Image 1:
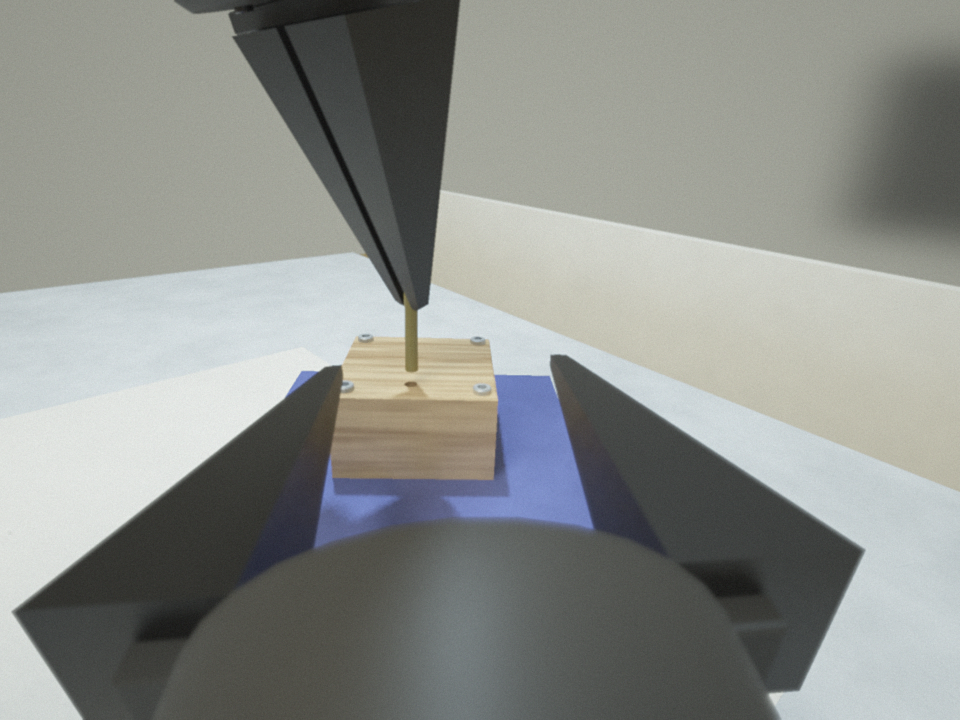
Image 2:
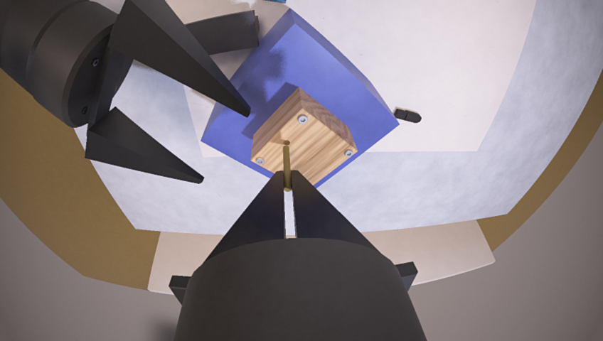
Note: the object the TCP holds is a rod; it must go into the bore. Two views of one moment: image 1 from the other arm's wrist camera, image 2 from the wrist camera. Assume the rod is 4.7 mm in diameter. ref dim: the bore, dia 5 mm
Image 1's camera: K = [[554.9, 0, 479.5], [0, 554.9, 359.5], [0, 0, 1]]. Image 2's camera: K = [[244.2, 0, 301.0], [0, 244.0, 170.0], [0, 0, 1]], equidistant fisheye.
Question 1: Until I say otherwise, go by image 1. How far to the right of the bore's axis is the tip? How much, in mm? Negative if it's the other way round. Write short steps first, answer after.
Tip at (411, 369), bore at (410, 384)
Gap along the axis ≈ 6.1 mm
Pushed straight in, it lands at (411, 384)
Its miss has a component of 1.0 px right
Scale that way ≈ 2.75 px/mm
Offset = 1.0 / 2.75 = 0.4 mm
Final answer: +0.4
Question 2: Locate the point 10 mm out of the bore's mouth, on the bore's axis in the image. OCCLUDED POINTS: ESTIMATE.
(410, 359)
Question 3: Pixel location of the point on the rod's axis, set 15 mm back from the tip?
(411, 330)
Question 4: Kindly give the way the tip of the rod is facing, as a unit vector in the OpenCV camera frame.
[-0.04, 0.92, 0.39]
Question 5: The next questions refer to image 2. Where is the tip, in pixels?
(286, 148)
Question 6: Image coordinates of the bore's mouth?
(286, 142)
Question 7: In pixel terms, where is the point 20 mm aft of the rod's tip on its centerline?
(286, 167)
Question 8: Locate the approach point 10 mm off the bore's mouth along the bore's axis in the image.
(287, 151)
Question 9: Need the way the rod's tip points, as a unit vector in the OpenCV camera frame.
[-0.08, -0.71, 0.70]
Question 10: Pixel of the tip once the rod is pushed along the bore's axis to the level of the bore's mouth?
(285, 142)
